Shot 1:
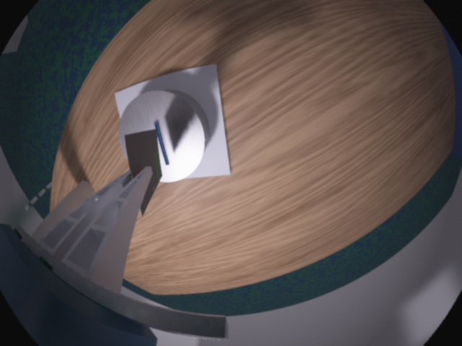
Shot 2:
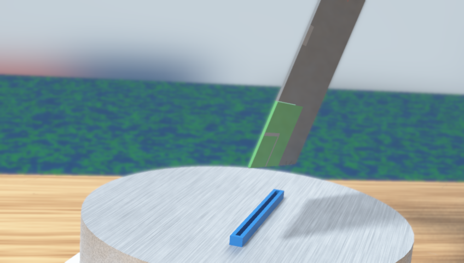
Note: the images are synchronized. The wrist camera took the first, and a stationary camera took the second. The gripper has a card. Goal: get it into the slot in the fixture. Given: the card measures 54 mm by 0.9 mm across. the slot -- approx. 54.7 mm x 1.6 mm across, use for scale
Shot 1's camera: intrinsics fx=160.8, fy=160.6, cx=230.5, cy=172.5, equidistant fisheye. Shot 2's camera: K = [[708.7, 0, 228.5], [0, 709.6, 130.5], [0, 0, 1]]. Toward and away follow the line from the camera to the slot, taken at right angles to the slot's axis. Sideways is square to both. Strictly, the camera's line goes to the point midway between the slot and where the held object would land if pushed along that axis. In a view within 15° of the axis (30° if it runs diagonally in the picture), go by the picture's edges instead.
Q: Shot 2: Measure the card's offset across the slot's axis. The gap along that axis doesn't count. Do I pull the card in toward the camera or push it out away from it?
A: Push it out away from the camera, 4.5 mm.
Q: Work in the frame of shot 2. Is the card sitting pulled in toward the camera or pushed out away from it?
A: Pulled in toward the camera, 4.5 mm.
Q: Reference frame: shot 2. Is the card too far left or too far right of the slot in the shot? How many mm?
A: Right, 3.5 mm
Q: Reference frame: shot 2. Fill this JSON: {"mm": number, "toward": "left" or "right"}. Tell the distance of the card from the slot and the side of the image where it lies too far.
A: {"mm": 3.5, "toward": "right"}
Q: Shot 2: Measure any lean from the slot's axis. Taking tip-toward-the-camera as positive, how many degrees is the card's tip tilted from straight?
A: 6 degrees
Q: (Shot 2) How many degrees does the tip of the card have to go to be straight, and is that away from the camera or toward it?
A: 6°, away from the camera
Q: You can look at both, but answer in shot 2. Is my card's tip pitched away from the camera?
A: No.
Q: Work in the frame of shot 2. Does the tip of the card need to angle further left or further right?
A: Further right
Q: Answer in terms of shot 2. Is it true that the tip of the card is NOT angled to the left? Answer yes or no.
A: no
